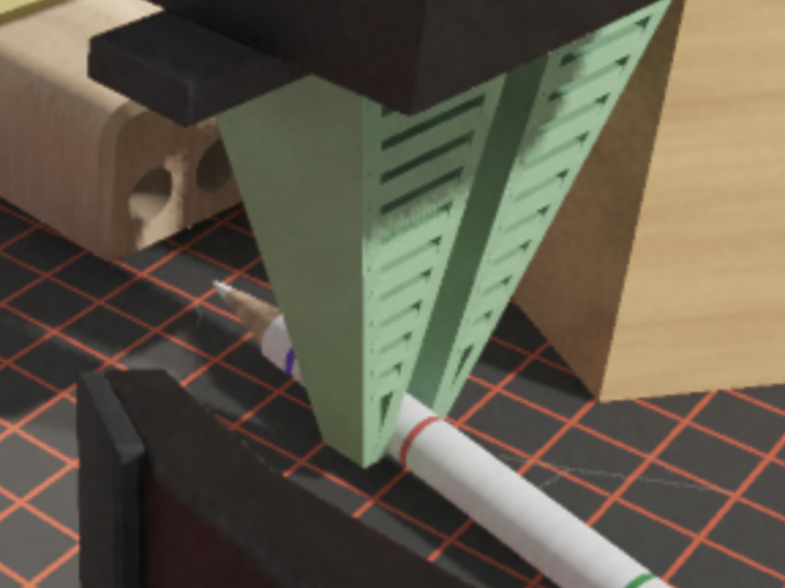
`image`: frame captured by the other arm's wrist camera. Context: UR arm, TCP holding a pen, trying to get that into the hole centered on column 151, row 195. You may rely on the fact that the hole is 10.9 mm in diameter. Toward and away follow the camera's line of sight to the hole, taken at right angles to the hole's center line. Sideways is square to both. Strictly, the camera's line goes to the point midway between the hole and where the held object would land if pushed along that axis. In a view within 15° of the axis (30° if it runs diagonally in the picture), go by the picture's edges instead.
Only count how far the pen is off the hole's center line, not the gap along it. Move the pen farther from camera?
Yes

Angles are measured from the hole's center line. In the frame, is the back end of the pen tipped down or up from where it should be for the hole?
down

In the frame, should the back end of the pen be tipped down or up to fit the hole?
up

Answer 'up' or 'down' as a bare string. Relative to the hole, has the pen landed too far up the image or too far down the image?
down

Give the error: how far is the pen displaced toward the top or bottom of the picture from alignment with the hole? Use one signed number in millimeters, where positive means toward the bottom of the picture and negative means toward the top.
+8 mm

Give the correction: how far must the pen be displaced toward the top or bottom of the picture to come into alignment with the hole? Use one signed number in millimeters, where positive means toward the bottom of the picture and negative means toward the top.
-8 mm

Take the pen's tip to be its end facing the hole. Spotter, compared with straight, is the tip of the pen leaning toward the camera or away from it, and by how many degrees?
Away from the camera, 2°
